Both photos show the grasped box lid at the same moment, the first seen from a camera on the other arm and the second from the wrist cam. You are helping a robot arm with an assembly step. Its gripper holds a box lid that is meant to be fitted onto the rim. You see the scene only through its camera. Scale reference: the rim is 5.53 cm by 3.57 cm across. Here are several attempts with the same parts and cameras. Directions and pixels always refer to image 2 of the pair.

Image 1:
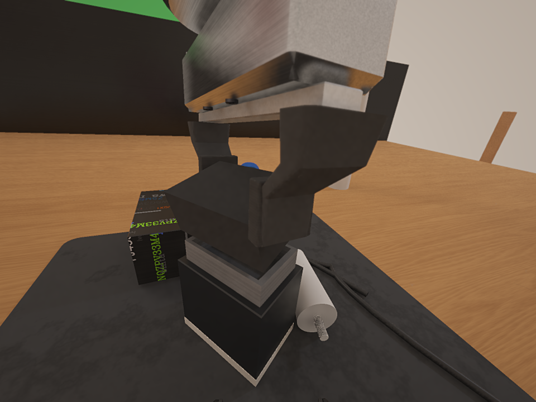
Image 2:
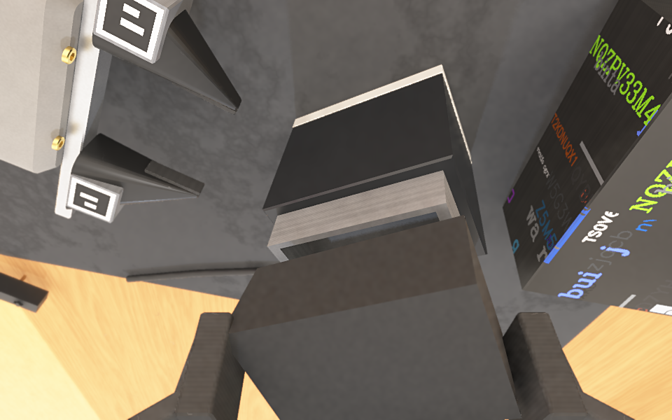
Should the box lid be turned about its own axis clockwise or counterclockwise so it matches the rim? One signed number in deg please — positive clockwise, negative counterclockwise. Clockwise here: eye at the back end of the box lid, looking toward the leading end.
-0.4

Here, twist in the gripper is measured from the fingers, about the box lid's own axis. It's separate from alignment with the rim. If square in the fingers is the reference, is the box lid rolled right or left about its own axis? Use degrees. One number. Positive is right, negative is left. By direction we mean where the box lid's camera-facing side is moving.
-23.1

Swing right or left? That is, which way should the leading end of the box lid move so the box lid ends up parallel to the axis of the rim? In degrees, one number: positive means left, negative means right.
2.6

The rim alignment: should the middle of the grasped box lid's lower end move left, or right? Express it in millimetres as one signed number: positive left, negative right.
2.3

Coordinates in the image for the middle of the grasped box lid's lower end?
[377, 299]

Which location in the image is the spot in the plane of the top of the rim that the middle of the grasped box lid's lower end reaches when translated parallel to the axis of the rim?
[379, 268]

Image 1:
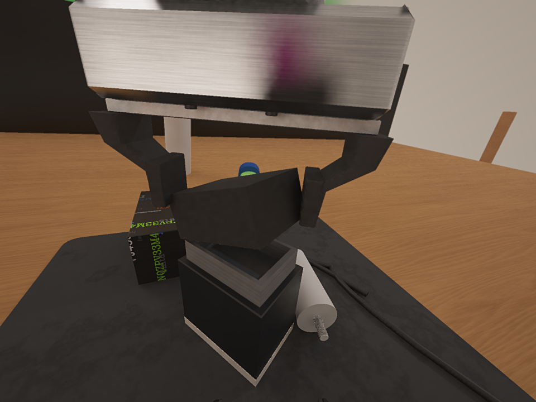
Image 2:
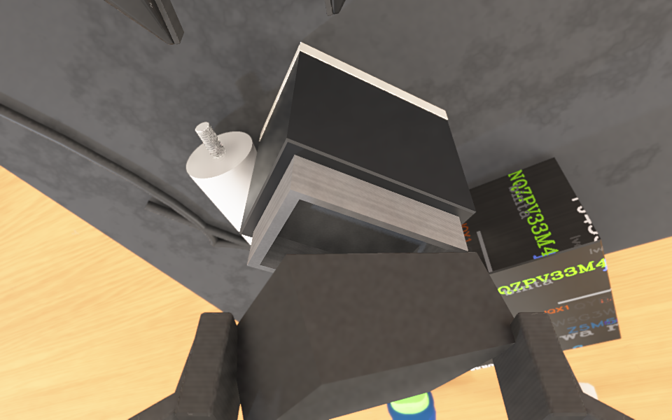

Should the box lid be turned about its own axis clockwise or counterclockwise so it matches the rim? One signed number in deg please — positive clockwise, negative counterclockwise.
-1.0

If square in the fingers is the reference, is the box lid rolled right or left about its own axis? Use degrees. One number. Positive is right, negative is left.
29.0

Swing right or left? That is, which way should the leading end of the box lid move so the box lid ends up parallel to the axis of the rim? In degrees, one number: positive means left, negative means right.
-17.3

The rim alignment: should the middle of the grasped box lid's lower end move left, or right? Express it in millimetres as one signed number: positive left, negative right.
0.1

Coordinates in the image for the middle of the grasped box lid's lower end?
[356, 291]

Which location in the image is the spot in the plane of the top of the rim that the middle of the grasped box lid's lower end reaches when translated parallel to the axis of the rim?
[355, 258]

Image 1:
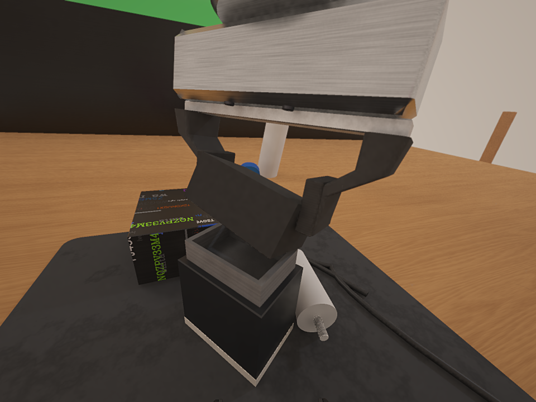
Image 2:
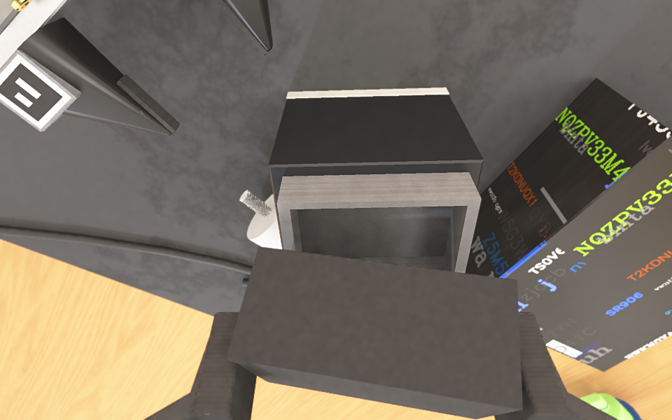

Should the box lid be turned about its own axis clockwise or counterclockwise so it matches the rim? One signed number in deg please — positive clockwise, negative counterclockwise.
0.1

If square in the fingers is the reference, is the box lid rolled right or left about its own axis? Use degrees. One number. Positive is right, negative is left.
-3.8

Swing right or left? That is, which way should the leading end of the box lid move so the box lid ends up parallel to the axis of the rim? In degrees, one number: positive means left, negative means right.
12.1

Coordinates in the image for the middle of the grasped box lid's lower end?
[380, 289]

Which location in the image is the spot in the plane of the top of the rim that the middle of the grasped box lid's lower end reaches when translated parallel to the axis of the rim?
[377, 255]

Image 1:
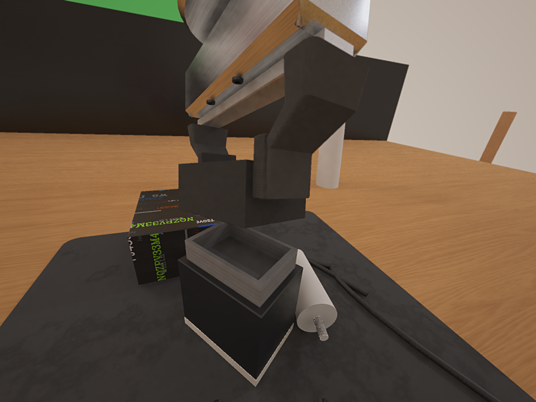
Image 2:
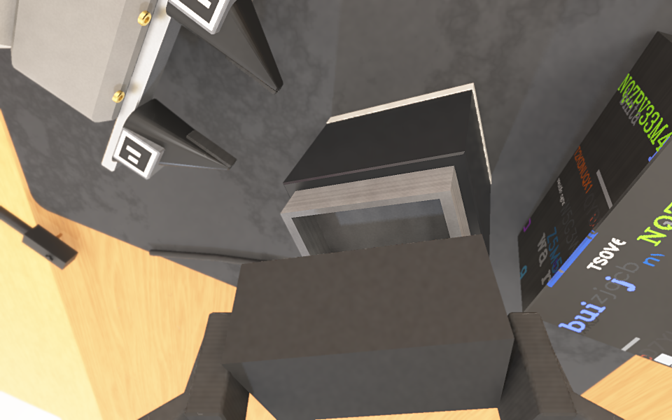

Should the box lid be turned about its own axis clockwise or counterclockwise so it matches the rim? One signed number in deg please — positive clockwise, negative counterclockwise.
-10.6

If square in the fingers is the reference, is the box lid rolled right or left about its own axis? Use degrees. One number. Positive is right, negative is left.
-11.5

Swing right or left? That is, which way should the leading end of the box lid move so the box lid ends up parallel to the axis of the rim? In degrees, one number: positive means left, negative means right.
-18.0

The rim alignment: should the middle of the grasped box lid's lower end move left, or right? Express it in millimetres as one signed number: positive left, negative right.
2.4

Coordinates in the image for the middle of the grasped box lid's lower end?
[368, 292]

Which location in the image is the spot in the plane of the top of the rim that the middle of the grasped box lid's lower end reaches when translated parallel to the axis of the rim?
[382, 247]

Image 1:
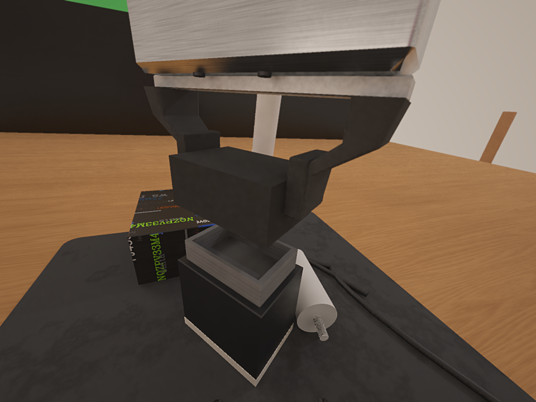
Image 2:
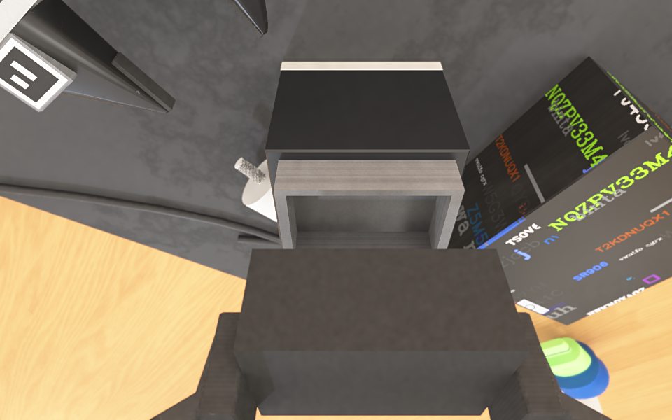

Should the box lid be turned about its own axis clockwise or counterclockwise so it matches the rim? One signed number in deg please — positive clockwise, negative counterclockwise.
0.0

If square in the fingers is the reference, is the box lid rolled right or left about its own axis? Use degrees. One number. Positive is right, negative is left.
0.0

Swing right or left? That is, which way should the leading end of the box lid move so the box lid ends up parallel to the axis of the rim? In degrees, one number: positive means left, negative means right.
0.0

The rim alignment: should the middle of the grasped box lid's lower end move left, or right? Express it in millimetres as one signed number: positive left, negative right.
0.0

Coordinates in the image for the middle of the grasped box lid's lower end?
[369, 292]

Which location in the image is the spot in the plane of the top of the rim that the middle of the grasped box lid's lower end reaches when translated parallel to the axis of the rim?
[366, 230]
